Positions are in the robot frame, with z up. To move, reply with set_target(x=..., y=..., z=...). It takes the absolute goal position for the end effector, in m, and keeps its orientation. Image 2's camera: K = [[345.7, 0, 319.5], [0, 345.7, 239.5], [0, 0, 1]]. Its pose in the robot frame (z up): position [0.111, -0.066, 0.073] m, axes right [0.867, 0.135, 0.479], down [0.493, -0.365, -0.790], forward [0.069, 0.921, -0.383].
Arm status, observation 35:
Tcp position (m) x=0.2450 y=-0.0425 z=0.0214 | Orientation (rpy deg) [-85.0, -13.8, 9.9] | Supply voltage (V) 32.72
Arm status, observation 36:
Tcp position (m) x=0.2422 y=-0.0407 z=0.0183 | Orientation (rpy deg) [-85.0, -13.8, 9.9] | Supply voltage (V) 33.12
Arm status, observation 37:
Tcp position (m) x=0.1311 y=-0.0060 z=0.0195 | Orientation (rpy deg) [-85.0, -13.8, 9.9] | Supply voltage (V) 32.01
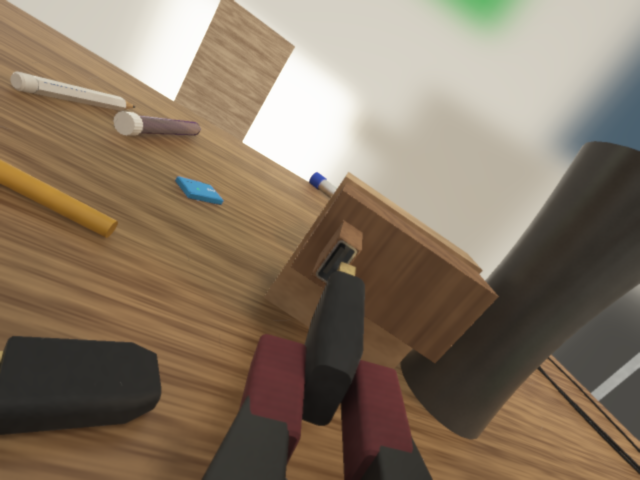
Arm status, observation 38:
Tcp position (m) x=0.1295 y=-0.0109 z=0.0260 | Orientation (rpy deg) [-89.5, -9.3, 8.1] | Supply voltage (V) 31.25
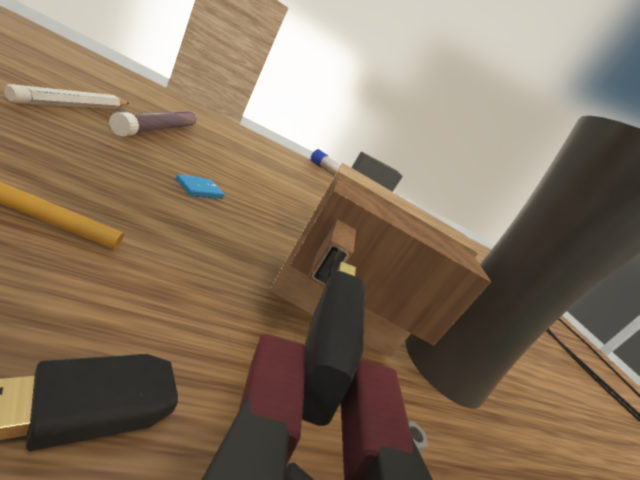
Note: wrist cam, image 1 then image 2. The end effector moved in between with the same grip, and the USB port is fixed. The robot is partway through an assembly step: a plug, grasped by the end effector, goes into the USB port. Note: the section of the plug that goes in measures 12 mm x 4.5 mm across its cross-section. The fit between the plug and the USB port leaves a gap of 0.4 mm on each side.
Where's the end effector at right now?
x=0.1295 y=-0.0109 z=0.0260

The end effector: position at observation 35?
x=0.2450 y=-0.0425 z=0.0214

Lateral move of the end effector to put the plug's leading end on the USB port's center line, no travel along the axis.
set_target(x=0.1255, y=-0.0109, z=0.0247)
